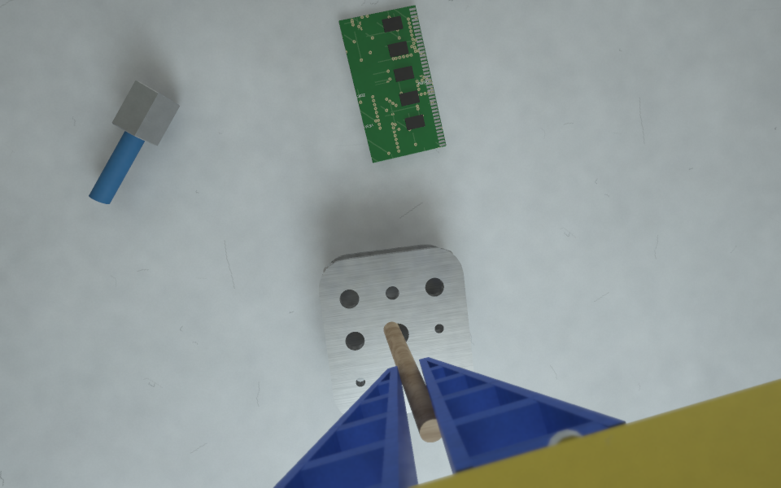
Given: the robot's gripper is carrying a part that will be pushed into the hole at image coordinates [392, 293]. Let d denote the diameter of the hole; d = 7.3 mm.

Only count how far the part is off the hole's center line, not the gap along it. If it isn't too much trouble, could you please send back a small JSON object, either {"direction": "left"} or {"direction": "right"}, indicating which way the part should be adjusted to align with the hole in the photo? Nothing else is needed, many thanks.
{"direction": "right"}
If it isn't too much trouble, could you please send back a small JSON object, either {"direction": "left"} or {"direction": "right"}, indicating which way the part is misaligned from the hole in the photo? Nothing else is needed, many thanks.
{"direction": "left"}
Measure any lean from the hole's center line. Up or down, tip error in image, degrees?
Up 7°
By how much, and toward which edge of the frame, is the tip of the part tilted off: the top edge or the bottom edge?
7° toward the top edge
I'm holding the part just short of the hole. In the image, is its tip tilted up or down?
Up
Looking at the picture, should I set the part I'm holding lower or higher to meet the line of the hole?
higher
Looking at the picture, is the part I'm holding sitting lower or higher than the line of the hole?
lower
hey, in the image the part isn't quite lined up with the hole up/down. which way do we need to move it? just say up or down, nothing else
up
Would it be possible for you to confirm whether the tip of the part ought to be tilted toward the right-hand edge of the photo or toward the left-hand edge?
It ought to be tilted toward the right-hand edge.
